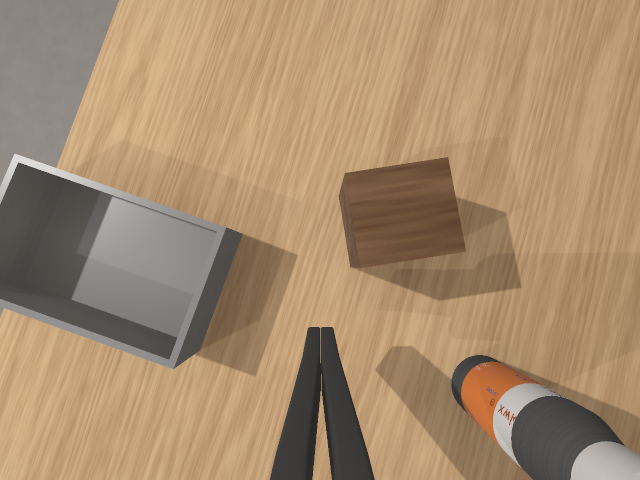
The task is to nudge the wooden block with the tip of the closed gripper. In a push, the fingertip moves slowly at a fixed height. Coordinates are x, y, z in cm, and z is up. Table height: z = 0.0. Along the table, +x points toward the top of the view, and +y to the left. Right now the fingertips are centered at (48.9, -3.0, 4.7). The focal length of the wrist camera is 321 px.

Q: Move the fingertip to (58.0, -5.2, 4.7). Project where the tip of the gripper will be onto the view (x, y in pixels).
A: (361, 173)

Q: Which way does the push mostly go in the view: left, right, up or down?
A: up

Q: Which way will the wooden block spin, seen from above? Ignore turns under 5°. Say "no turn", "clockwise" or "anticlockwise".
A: clockwise

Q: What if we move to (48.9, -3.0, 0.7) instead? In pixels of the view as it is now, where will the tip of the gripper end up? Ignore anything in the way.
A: (321, 328)

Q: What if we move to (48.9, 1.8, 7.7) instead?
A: (209, 362)

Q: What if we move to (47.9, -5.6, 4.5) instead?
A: (370, 362)

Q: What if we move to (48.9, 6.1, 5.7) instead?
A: (136, 349)

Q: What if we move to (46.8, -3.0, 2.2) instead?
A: (320, 369)

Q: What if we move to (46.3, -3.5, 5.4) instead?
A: (331, 403)

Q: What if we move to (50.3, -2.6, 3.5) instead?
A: (314, 314)

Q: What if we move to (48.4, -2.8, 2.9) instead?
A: (318, 344)
